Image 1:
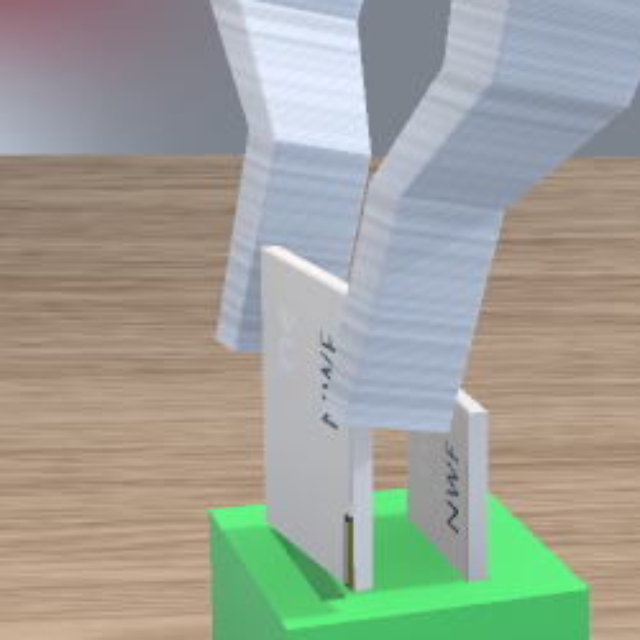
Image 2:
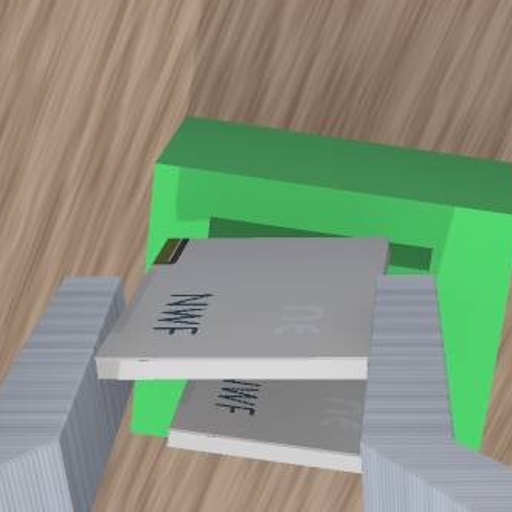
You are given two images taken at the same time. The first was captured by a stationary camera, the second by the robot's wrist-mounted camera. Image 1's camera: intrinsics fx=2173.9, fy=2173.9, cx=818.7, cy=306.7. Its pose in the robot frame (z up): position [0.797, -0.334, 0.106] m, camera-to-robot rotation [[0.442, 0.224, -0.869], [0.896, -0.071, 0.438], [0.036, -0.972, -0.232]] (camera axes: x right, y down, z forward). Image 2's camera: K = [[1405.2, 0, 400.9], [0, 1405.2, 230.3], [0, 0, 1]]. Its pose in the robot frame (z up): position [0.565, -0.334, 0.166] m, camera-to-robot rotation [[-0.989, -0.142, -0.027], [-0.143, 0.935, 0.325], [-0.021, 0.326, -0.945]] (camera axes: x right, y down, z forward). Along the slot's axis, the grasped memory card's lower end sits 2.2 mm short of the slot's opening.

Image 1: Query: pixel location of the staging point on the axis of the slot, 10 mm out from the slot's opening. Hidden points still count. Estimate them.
[305, 475]
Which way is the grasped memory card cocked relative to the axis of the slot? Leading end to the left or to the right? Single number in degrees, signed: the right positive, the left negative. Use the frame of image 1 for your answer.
0
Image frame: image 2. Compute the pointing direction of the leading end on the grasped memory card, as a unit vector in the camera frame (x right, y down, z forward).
[0.05, -0.32, 0.95]
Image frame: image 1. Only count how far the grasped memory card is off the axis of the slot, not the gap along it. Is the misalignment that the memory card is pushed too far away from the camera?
No
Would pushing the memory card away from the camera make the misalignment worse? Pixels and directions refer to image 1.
No
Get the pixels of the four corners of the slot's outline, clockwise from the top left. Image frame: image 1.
[270, 528], [293, 526], [346, 598], [321, 601]
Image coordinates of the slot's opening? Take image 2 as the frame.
[320, 243]
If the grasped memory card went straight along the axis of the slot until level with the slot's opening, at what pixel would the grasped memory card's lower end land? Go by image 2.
[281, 239]
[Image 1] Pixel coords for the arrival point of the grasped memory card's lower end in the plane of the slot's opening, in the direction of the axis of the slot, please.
[317, 574]
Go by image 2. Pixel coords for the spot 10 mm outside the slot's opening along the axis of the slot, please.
[312, 276]
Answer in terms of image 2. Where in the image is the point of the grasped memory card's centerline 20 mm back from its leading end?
[251, 316]
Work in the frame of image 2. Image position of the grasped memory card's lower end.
[279, 246]
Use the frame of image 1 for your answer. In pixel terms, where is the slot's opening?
[306, 562]
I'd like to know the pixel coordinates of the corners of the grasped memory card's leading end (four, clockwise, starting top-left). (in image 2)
[168, 237], [389, 236], [390, 254], [169, 255]
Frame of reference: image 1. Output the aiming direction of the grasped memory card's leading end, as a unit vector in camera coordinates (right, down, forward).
[-0.05, 0.97, 0.25]
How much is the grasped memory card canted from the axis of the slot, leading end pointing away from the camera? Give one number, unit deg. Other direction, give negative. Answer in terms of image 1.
+1
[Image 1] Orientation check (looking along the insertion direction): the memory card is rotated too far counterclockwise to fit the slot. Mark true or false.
True
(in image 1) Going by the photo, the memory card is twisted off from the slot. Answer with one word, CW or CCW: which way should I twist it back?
CW
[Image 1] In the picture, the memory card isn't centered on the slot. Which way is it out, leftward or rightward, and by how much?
Rightward, 1.1 mm
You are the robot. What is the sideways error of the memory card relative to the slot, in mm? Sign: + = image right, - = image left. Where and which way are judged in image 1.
+1.1 mm
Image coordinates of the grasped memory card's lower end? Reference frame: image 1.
[316, 555]
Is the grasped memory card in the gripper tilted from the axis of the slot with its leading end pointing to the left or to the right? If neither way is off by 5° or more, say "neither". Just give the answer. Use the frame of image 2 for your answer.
neither
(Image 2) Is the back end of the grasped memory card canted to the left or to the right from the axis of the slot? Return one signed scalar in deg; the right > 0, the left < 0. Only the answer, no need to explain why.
-1
